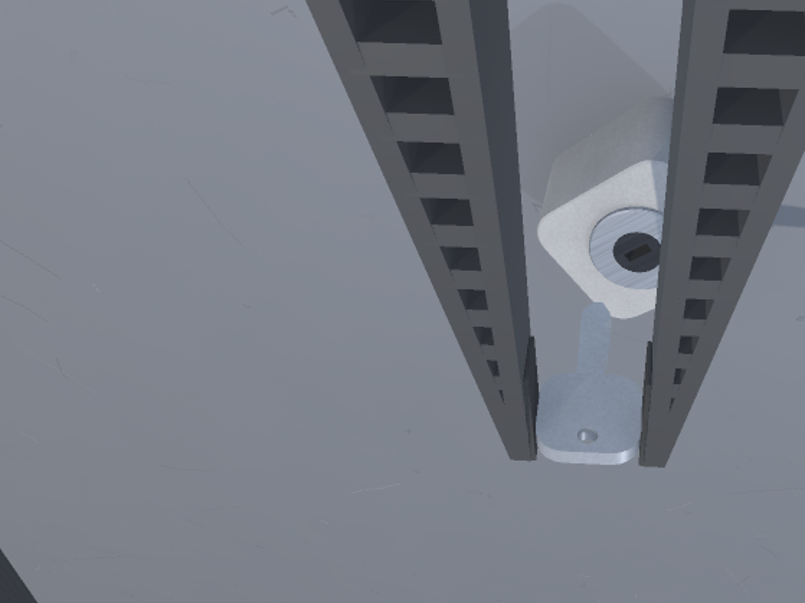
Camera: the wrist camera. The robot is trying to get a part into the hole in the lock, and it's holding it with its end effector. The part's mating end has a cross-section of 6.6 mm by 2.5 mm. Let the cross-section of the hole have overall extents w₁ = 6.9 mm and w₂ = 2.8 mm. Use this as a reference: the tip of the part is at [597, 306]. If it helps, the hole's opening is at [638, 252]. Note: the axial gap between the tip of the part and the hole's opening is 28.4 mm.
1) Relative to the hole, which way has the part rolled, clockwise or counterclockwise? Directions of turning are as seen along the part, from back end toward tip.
clockwise
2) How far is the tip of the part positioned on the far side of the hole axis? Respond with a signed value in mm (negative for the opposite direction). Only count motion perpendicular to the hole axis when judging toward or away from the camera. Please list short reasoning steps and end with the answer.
Tip at [597, 306], hole at [638, 252]
Gap along the axis ≈ 28.4 mm
Pushed straight in, it lands at [612, 220]
Its miss has a component of 27.4 px towards the camera
Scale that way ≈ 3.31 px/mm
Offset = 27.4 / 3.31 = 8.3 mm
=> -8.3
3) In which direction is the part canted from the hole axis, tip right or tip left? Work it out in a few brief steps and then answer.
Tip at [597, 306]
30 mm back along its center line: [590, 408]
If it were straight, that would be at [579, 413]
The difference has a component of 9.8 px right
At about 4.95 px/mm, that's 9.8 / 4.95 = 2.0 mm
Its back end leans asin(2.0 / 30) = 4° that way, so its tip points left
=> left
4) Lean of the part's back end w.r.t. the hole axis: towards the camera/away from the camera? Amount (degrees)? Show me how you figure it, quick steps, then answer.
If it were straight, the part would be seen about 45° from end-on
It's seen about 41° from end-on
Its back end leans 45 - 41 = 4° towards the camera, so its tip points away from the camera
=> towards, 4°
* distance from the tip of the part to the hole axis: 11.1 mm
